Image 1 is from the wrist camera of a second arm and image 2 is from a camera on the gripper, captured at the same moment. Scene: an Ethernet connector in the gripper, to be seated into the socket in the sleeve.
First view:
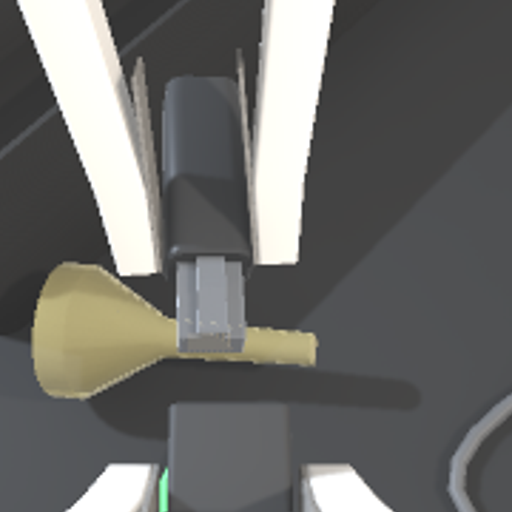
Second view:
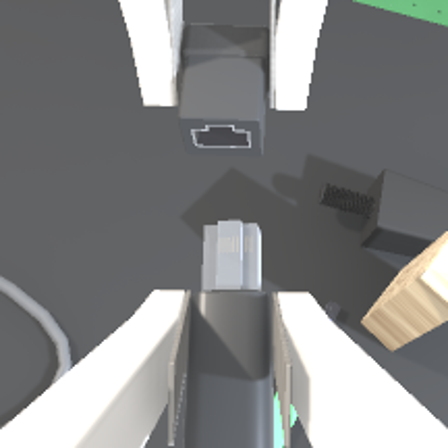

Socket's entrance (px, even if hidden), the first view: (229, 421)
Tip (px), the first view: (211, 346)
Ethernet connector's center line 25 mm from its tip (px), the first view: (206, 223)
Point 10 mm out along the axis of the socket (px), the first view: (229, 361)
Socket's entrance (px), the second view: (221, 138)
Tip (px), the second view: (233, 229)
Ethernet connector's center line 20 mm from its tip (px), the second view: (231, 324)
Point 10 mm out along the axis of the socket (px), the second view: (218, 180)
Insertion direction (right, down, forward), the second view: [0.06, -0.82, 0.56]
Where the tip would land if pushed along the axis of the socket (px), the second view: (238, 159)
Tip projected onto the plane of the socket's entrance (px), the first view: (210, 441)
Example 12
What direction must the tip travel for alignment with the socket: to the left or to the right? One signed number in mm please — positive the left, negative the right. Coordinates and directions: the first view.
-3
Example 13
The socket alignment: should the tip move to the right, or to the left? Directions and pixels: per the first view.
Right
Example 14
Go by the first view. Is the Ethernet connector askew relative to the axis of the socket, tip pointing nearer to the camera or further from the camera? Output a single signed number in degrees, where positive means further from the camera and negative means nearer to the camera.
0
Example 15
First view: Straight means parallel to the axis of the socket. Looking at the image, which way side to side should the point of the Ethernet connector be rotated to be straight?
Left
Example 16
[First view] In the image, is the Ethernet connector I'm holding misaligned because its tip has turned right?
Yes
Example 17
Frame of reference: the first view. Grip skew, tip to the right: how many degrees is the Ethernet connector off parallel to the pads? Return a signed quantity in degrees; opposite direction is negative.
0
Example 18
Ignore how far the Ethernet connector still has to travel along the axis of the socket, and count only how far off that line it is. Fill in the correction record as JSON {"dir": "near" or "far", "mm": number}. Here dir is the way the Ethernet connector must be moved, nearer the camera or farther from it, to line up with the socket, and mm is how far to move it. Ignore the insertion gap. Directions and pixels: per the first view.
{"dir": "near", "mm": 10}
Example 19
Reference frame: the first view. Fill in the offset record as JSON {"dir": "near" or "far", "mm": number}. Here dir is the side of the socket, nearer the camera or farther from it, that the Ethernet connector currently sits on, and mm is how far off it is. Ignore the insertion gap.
{"dir": "far", "mm": 10}
